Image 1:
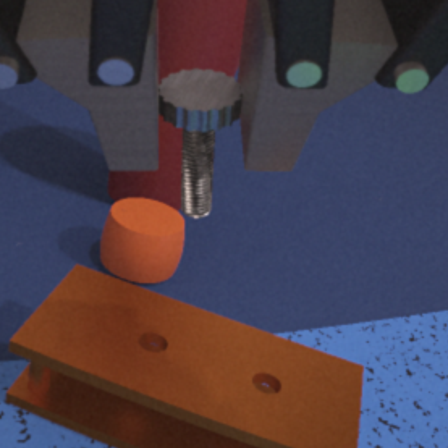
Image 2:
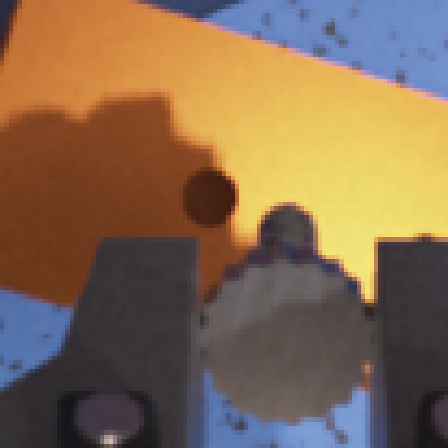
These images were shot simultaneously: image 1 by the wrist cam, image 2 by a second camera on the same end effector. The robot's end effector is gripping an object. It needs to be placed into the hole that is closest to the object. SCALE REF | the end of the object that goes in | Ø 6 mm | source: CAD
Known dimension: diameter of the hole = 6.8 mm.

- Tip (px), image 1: (195, 208)
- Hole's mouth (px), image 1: (153, 342)
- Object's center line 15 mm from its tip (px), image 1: (198, 145)
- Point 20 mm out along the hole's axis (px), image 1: (172, 268)
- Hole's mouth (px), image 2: (210, 197)
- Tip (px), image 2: (287, 230)
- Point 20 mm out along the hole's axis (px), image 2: (242, 214)
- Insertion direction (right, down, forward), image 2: [-0.21, -0.15, 0.97]
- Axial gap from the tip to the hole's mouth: 35 mm
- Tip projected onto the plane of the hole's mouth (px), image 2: (224, 198)
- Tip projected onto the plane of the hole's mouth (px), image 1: (159, 343)
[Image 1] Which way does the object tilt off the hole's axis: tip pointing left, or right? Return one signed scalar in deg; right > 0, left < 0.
9.6
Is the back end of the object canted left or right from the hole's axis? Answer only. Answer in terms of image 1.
Left
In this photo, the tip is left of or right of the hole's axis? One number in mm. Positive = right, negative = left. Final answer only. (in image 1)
2
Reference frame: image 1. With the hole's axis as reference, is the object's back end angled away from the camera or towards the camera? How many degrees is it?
15.3 degrees towards
